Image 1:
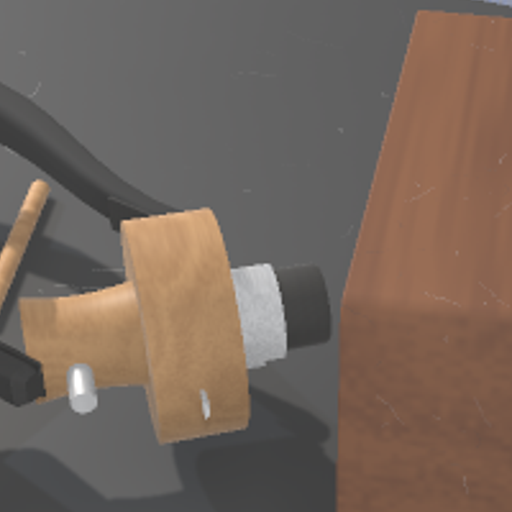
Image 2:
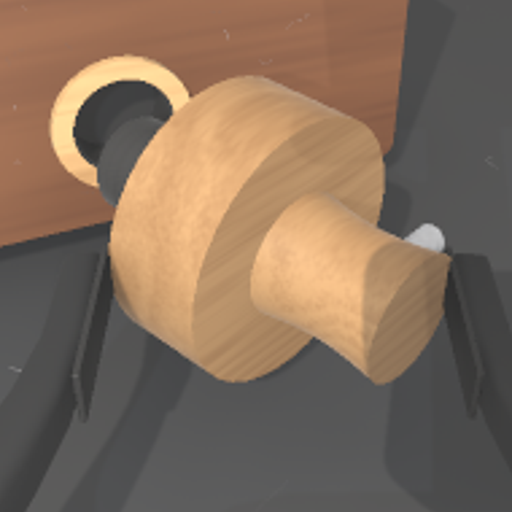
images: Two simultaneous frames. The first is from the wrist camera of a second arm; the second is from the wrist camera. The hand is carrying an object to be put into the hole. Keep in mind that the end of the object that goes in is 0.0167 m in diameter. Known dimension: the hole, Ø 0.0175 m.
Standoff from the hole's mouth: 11 mm
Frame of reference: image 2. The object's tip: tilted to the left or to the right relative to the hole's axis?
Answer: Left
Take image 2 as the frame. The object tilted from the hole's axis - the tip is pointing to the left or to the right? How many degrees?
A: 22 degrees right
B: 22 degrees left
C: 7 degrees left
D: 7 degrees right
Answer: B
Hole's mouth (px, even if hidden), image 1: [374, 313]
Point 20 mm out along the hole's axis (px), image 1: [276, 302]
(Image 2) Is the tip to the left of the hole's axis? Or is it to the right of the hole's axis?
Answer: Left
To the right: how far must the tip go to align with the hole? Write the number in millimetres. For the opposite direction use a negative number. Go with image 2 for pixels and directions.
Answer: 2
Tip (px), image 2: [133, 161]
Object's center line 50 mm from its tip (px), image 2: [365, 293]
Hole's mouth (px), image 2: [125, 127]
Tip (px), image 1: [321, 302]
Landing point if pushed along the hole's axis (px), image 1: [375, 308]
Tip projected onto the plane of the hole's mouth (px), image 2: [114, 130]
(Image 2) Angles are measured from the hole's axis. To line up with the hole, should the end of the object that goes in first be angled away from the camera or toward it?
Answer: away
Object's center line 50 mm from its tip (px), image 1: [72, 344]
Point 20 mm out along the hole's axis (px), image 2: [161, 184]
